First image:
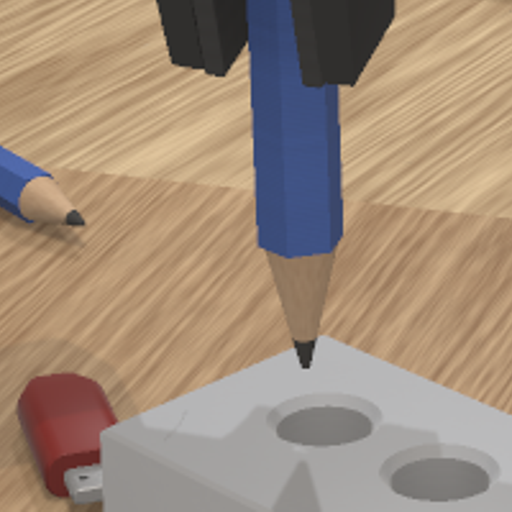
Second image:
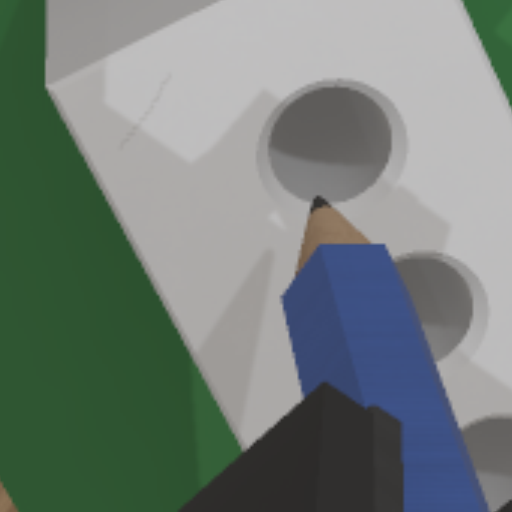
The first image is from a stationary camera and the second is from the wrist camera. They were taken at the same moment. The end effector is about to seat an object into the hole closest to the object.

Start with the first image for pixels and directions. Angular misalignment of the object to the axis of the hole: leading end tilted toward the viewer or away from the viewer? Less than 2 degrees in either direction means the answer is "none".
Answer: none
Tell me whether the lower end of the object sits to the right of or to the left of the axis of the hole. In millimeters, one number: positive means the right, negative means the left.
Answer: -2
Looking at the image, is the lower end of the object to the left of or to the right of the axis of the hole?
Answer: Left
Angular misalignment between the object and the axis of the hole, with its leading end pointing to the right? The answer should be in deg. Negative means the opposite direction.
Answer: 1
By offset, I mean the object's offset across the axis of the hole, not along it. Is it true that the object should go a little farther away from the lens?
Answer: Yes
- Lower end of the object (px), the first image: (305, 367)
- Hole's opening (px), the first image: (324, 418)
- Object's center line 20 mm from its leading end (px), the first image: (299, 203)
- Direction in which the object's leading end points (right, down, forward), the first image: [0.02, 0.96, 0.29]
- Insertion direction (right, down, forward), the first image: [0.00, 0.96, 0.28]
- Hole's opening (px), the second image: (332, 151)
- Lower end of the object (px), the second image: (318, 201)
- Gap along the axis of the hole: 7 mm
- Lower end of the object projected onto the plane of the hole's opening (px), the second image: (305, 163)
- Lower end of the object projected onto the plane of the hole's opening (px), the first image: (307, 426)
